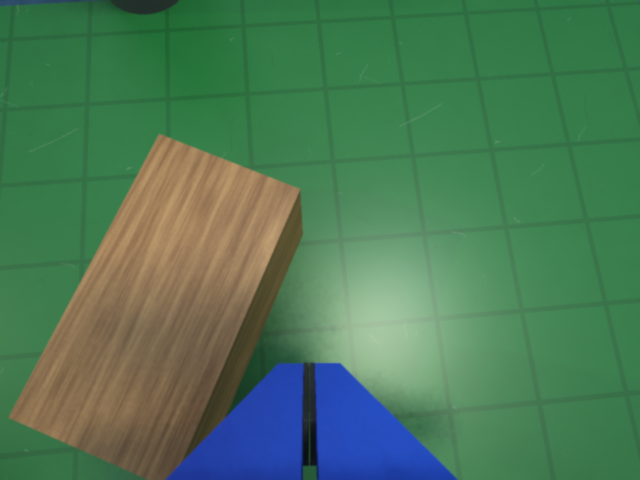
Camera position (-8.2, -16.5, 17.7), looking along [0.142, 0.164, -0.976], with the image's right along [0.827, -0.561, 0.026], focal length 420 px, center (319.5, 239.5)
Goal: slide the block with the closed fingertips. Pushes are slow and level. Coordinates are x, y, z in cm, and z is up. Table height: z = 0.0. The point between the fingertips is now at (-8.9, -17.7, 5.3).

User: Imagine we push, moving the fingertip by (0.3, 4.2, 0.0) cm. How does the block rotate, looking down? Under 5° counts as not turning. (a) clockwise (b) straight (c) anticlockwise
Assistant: c

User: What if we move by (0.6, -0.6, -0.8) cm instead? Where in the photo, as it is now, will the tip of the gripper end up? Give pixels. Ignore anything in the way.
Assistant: (336, 385)

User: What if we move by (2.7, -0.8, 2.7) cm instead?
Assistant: (429, 353)
